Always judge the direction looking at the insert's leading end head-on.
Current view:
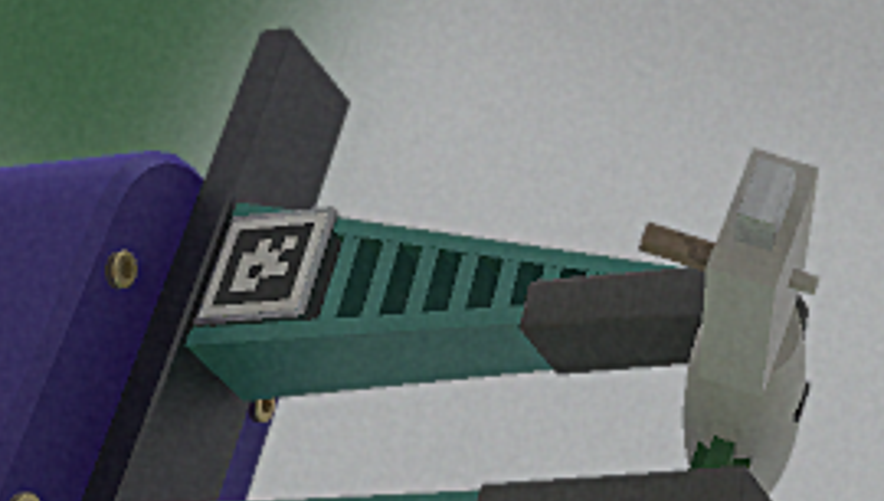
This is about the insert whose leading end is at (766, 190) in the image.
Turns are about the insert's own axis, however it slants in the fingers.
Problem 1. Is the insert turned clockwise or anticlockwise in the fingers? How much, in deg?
11° clockwise
